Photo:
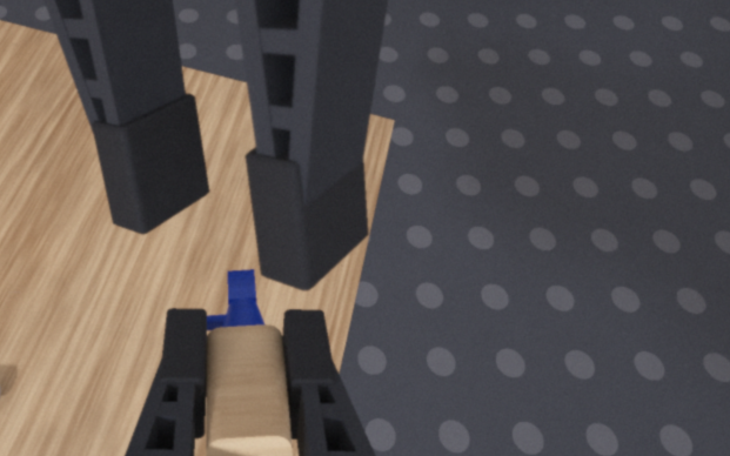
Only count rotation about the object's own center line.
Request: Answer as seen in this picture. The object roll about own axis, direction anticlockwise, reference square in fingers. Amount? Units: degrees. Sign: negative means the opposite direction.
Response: +5

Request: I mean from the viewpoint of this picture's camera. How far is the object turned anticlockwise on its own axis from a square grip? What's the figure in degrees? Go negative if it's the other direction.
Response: +5
